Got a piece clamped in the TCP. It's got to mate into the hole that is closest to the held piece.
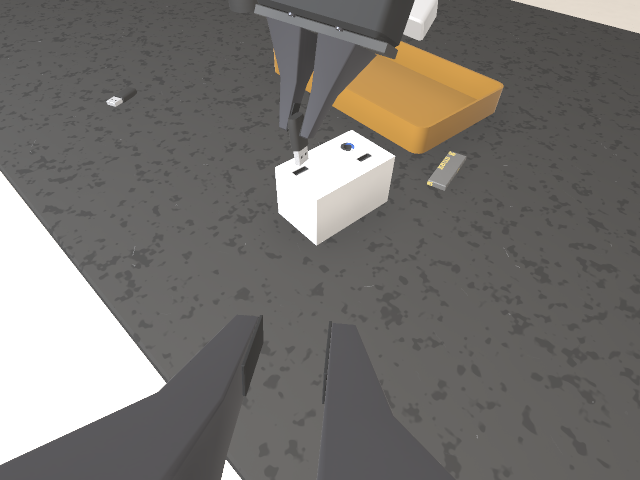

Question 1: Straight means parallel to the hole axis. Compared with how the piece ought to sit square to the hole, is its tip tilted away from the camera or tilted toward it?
Toward it
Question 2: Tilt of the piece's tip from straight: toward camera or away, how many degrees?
Toward, 8.2°
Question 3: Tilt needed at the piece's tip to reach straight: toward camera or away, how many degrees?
Away, 8.2°
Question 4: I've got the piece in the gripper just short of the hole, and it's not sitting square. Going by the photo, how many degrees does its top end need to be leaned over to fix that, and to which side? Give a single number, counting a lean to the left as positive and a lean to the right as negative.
-6.1°
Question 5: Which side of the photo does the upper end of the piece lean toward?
The left.
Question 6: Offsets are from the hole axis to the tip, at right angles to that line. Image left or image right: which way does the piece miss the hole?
Image right
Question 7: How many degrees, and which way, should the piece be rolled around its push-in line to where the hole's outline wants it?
18.2° clockwise.
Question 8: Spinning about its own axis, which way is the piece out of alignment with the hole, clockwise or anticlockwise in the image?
It's out anticlockwise.
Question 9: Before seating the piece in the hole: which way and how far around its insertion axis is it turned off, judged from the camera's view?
counterclockwise 18.2°
